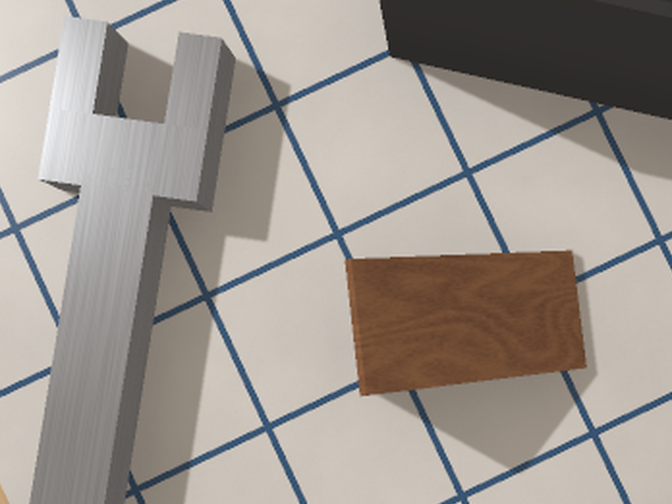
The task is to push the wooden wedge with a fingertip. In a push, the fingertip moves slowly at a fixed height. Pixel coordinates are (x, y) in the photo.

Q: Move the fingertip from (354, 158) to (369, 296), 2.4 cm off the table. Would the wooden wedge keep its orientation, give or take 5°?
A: No.
